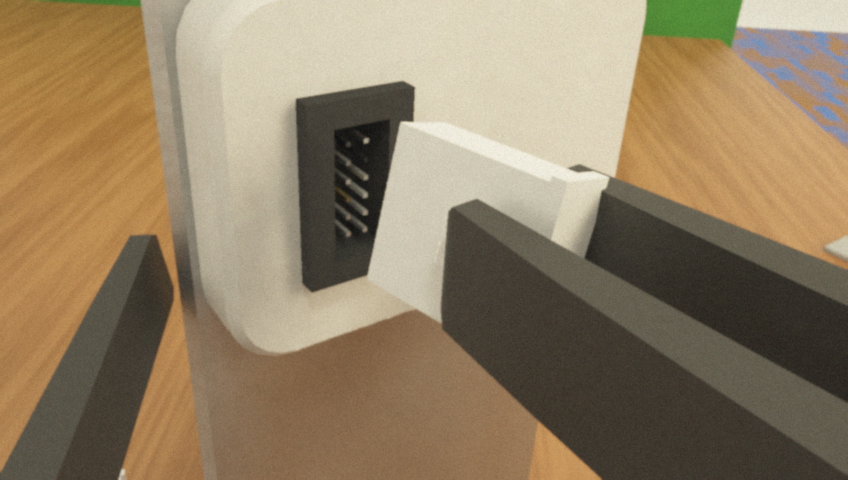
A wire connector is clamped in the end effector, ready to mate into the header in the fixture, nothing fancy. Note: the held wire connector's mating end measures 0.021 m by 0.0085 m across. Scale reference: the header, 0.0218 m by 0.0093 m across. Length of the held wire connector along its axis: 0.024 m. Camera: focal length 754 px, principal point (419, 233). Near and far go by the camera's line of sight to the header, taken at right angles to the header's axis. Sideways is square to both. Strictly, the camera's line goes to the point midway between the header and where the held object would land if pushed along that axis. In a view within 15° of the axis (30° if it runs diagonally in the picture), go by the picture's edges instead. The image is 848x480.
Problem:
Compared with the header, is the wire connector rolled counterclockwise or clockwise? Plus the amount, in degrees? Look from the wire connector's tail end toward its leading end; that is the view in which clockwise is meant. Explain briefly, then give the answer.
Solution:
Across its leading end, its midline runs from (387, 273) to (422, 121)
Matched to the header, that would run from (401, 268) to (407, 124)
So it's rolled about 14° clockwise
=> Clockwise, 14°

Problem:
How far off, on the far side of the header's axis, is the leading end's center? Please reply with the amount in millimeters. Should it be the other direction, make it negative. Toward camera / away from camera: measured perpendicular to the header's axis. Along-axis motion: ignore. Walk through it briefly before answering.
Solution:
Leading end at (404, 200), header at (362, 192)
Gap along the axis ≈ 15.4 mm
Pushed straight in, it lands at (345, 158)
Its miss has a component of 33.6 px closer to the camera
Scale that way ≈ 5.37 px/mm
Offset = 33.6 / 5.37 = 6.3 mm
=> -6.3

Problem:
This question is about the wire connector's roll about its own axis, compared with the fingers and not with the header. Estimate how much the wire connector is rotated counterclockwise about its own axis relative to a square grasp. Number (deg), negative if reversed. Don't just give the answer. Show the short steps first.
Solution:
Across its leading end, its midline runs from (387, 273) to (422, 121)
Square in the fingers, that would run from (401, 268) to (407, 124)
So it's rolled about 14° clockwise
=> -14

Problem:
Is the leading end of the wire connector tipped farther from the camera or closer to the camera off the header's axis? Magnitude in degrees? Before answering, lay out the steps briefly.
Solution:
Leading end at (404, 200)
10 mm back along its center line: (463, 228)
If it were straight, that would be at (450, 233)
The difference has a component of 9.0 px farther from the camera
At about 5.64 px/mm, that's 9.0 / 5.64 = 1.6 mm
Its tail end leans asin(1.6 / 10) = 9° that way, so its leading end points closer to the camera
=> Closer, 9°

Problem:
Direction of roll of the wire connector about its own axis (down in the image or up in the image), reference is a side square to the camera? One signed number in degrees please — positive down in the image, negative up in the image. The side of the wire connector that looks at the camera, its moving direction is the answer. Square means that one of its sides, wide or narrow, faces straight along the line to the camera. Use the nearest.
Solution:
21

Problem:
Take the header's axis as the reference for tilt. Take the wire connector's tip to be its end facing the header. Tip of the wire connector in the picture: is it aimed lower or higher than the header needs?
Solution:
lower

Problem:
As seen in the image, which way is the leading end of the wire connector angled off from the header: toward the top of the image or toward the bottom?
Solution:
bottom

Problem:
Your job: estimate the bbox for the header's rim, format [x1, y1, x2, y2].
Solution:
[334, 118, 390, 262]

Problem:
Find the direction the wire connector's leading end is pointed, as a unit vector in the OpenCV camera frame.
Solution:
[-0.73, -0.37, 0.58]

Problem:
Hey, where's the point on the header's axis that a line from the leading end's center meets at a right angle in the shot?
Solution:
(419, 236)
